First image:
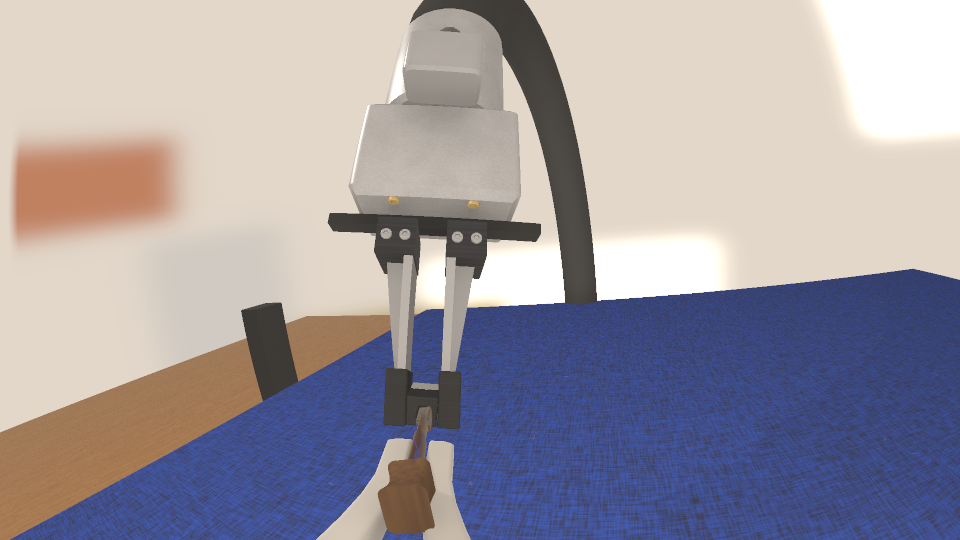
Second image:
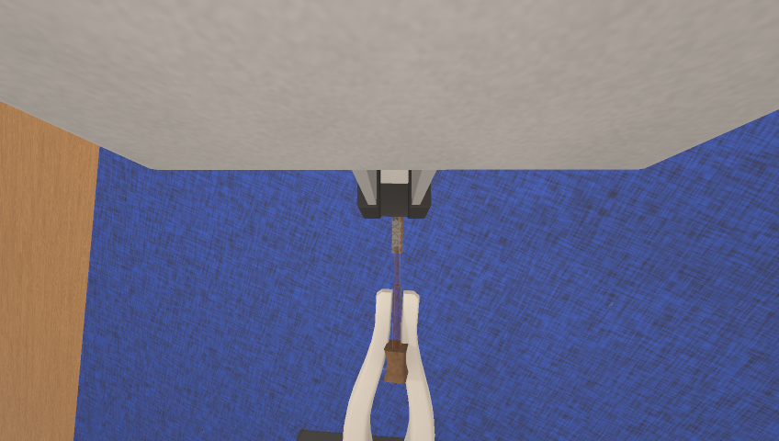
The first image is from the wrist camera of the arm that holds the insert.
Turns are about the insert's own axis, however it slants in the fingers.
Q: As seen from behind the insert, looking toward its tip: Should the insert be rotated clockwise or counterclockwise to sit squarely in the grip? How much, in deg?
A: 10 degrees clockwise
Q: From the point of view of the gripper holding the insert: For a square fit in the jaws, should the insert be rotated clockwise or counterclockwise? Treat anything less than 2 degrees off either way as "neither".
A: clockwise
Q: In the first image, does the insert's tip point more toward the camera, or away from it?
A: away
